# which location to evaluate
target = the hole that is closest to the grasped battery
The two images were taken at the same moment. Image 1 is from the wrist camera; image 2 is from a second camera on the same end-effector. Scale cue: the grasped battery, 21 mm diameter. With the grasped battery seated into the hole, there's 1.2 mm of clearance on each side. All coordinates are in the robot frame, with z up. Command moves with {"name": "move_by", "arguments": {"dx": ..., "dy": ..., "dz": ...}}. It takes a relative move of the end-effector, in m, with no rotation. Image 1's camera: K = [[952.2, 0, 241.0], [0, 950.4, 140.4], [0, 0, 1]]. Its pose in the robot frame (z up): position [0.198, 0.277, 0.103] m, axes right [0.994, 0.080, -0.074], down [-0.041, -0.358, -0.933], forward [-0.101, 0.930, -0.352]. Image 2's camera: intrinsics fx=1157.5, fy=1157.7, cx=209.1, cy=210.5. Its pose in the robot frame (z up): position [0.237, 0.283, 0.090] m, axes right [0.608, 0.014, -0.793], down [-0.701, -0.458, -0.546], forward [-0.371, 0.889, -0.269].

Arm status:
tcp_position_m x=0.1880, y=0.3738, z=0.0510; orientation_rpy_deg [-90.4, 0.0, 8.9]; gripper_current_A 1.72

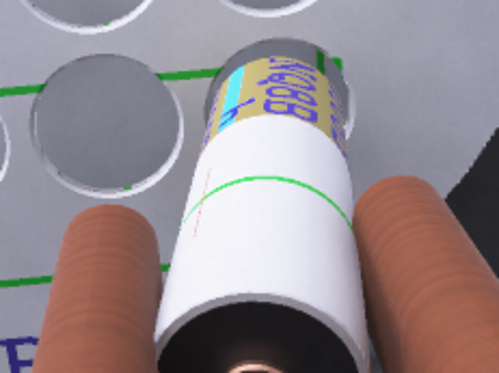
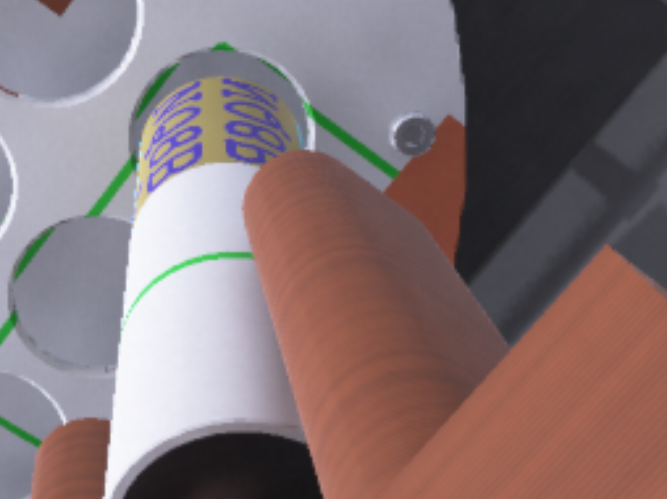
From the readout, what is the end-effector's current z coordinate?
0.0510 m

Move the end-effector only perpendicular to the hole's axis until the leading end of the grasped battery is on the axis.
{"name": "move_by", "arguments": {"dx": 0.0008, "dy": 0.0001, "dz": 0.0002}}
